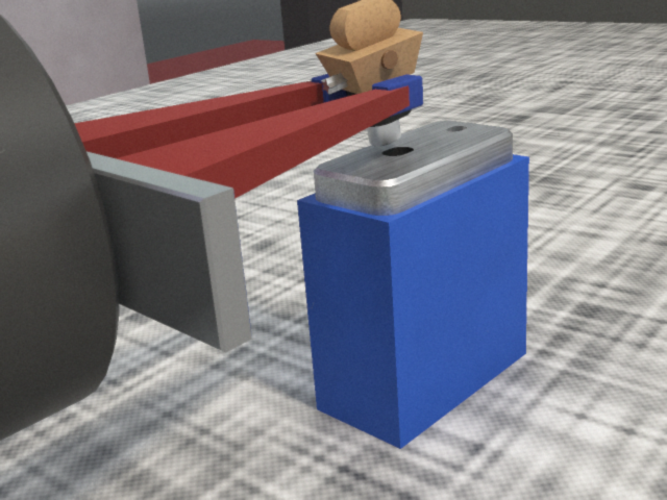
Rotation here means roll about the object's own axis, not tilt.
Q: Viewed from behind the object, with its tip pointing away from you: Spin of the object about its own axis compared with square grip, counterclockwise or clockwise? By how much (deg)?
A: 13 degrees clockwise
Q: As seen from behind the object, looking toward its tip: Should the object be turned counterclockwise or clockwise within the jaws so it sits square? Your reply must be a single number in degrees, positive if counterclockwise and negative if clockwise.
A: 13
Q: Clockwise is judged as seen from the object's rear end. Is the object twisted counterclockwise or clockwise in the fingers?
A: Clockwise
